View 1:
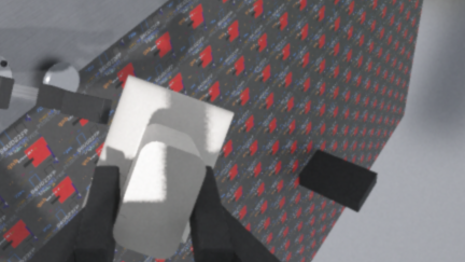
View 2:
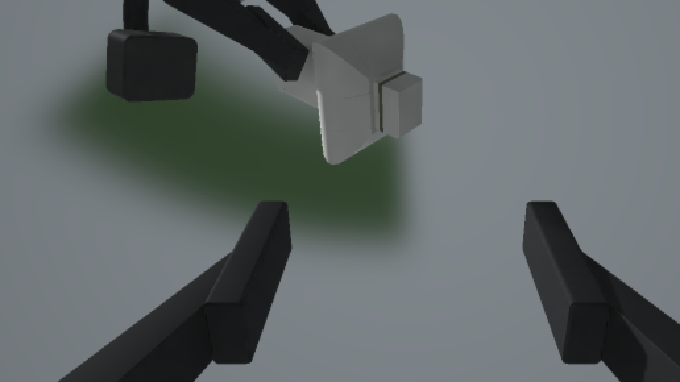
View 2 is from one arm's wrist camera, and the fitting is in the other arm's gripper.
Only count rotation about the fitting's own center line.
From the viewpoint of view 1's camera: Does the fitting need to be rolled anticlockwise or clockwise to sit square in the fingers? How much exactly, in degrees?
Anticlockwise, 20°
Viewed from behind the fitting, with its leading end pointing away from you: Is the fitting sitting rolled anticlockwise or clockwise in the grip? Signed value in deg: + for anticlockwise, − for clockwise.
-20
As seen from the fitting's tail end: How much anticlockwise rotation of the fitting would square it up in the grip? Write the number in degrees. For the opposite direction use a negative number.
20
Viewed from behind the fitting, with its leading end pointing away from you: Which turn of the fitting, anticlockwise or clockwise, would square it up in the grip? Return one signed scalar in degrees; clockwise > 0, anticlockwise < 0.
-20
